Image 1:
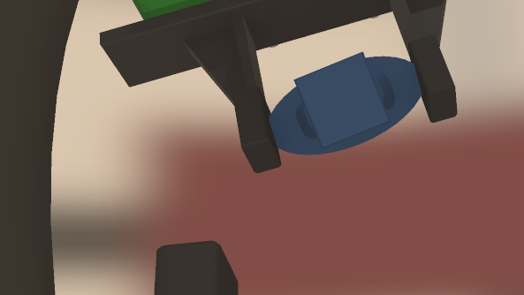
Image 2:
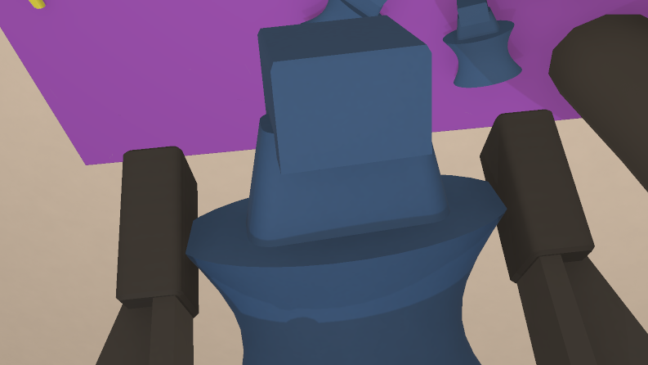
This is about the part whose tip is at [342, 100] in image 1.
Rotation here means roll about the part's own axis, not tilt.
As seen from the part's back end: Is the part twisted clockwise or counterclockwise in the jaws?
clockwise

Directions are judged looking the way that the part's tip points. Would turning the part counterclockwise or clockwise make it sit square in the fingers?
counterclockwise

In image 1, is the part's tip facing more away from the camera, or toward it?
toward

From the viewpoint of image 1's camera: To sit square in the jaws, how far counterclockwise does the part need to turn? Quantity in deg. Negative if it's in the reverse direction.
-6
